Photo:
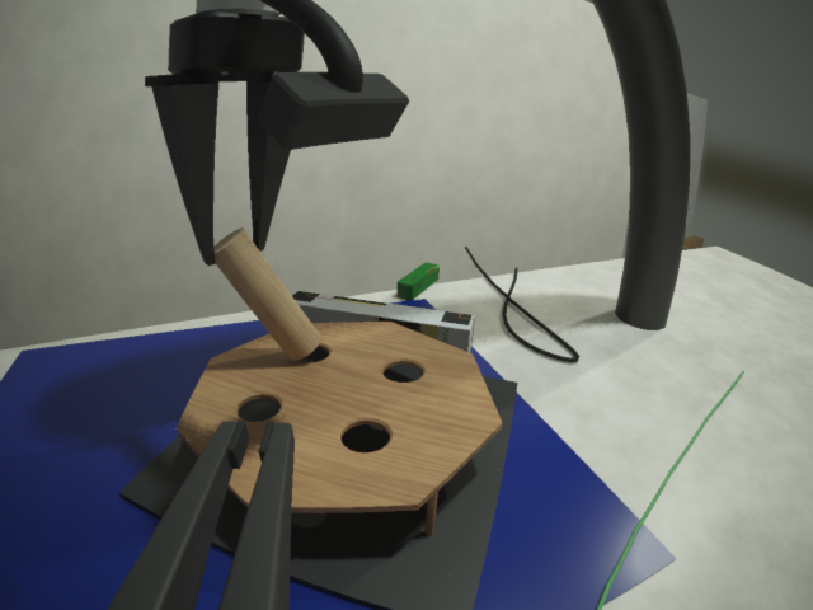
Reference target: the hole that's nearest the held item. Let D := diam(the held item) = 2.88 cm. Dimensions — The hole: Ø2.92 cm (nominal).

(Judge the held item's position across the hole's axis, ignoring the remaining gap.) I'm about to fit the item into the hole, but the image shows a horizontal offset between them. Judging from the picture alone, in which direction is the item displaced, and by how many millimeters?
Left, 4.0 mm.
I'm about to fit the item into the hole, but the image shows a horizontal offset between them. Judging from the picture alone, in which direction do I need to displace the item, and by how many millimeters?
Right, 4.0 mm.
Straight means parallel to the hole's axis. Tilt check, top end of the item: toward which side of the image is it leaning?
Left
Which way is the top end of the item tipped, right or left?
It's tipped left.
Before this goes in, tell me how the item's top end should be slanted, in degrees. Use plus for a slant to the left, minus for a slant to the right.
-29°
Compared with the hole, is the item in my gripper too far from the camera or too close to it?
It's too close to the camera.
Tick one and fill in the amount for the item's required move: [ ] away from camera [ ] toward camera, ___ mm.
Away from camera, 6.5 mm
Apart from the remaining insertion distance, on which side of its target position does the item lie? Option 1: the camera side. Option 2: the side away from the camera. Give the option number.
1
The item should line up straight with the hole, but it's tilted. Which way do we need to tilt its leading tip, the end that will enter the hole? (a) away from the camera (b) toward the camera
b
